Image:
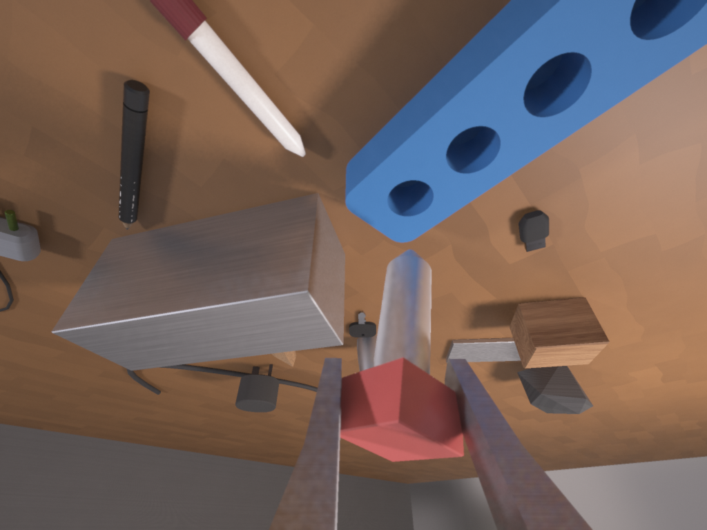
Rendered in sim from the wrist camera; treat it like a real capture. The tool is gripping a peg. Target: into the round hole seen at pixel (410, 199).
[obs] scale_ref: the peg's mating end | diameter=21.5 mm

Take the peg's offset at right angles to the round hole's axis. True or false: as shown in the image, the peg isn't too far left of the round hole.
False

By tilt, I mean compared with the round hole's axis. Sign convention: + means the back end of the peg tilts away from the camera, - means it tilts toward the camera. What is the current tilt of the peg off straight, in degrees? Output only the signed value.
-7

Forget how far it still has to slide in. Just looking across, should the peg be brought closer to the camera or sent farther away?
closer

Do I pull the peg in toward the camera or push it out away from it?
Pull it in toward the camera, 20.8 mm.

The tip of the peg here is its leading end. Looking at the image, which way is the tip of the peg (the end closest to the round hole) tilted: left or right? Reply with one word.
right

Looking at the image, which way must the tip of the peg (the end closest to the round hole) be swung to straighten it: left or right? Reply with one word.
left

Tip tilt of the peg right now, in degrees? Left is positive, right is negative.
-9°
